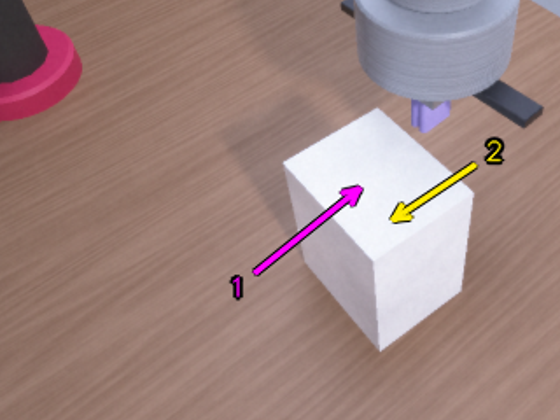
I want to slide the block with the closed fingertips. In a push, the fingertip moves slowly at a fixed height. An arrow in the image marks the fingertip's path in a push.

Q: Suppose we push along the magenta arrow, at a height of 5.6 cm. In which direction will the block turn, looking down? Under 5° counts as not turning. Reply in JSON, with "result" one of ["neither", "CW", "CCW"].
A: {"result": "CW"}
